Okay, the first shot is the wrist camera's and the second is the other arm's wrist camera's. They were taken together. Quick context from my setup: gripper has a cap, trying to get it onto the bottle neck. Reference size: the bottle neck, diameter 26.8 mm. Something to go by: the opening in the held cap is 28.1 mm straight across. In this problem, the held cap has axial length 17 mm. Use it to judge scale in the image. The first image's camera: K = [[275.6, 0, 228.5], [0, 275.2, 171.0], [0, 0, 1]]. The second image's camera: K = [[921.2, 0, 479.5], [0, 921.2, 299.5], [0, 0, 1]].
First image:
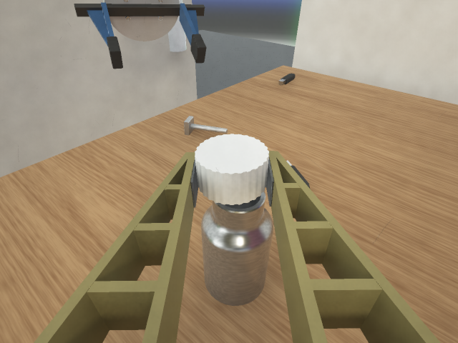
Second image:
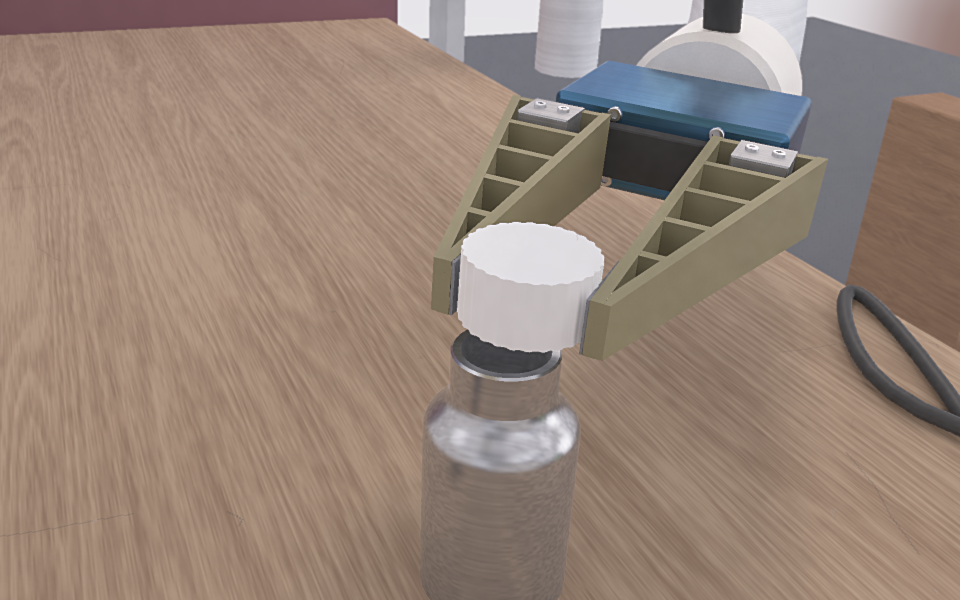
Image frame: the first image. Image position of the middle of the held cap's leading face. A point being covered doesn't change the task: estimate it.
(232, 181)

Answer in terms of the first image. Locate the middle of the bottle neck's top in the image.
(238, 193)

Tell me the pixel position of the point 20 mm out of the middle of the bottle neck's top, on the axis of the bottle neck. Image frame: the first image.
(240, 160)

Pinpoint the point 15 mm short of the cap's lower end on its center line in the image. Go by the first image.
(231, 154)

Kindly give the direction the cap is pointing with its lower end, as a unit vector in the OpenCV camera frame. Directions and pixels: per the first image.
[0.02, 0.80, 0.59]

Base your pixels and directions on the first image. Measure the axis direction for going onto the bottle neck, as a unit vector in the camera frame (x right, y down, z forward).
[-0.02, 0.80, 0.59]

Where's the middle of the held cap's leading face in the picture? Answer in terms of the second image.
(525, 315)

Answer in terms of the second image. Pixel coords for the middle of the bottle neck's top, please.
(506, 348)

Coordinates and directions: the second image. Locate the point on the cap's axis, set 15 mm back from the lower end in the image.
(532, 258)

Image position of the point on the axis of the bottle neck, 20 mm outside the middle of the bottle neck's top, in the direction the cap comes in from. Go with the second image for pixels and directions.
(511, 273)

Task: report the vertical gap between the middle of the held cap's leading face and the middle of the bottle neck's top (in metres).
0.0091 m

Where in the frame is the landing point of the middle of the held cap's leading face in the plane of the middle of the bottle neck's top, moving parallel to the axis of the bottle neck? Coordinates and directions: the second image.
(523, 349)

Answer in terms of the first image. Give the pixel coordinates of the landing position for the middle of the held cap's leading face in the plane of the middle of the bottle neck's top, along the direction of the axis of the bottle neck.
(231, 196)

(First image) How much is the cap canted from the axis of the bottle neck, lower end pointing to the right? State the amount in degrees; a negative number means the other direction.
2

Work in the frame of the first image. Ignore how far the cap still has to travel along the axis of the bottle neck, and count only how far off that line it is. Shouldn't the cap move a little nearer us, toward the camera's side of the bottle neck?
No

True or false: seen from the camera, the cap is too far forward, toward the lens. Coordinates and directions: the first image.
True
